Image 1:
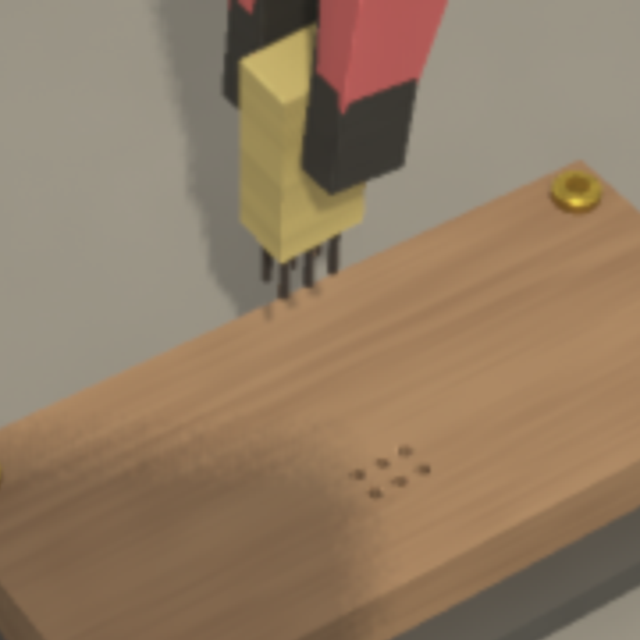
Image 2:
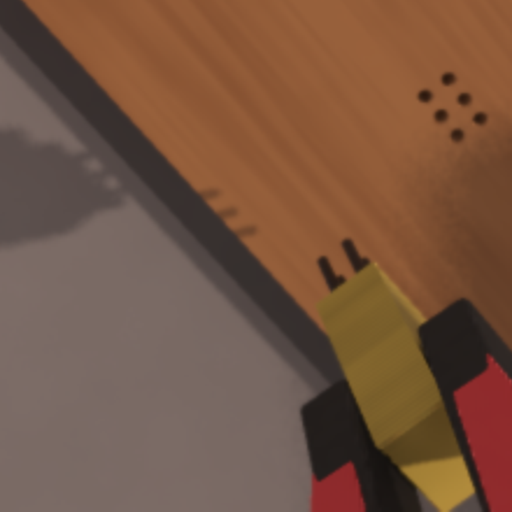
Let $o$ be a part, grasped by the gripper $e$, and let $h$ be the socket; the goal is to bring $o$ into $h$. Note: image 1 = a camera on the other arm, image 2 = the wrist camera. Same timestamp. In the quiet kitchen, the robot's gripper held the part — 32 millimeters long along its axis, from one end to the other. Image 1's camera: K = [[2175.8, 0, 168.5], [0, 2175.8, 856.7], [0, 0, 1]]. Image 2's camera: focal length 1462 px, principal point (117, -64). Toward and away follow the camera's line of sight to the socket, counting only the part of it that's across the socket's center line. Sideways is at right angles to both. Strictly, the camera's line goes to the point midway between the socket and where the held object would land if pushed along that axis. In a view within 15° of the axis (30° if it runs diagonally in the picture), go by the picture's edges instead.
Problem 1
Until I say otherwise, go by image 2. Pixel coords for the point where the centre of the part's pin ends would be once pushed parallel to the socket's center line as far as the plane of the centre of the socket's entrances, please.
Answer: (326, 204)
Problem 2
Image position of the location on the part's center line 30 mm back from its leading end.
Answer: (438, 447)
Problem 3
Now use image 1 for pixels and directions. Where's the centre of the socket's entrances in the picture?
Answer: (390, 471)
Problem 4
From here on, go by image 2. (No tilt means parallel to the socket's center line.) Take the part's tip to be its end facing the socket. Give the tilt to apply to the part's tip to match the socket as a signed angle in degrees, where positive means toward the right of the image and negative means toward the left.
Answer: +2.6°
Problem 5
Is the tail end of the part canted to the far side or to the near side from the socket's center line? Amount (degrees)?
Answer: far side, 3.8°
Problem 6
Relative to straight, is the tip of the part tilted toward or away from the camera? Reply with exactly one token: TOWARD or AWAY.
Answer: TOWARD
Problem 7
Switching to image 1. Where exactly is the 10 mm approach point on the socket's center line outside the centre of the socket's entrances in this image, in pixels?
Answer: (399, 411)
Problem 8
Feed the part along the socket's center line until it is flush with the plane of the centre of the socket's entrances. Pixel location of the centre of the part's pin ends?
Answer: (291, 371)
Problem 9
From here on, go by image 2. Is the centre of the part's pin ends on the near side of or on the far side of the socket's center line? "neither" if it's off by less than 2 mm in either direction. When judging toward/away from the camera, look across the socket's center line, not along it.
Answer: far side
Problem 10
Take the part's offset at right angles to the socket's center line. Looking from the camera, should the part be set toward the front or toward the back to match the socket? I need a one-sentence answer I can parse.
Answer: It should be set toward the front.
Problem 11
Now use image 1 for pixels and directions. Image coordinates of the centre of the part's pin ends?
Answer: (299, 274)
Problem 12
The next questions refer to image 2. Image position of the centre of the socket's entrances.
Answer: (452, 108)
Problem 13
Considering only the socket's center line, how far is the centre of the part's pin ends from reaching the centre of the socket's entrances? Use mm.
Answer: 15.6 mm
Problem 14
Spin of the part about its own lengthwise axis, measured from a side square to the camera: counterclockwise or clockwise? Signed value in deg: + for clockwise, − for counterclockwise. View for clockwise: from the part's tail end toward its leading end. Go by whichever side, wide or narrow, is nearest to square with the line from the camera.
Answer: -13.6
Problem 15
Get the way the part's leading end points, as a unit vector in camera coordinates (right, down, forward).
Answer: [-0.13, -0.35, 0.93]
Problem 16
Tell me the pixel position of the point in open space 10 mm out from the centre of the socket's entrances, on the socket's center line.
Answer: (476, 145)
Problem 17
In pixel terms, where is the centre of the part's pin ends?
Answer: (352, 271)
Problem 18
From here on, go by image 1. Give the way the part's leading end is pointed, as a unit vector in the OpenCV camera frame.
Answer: [0.03, 0.48, 0.88]
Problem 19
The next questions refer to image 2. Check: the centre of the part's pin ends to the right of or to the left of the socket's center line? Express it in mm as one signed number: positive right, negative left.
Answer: -19.4
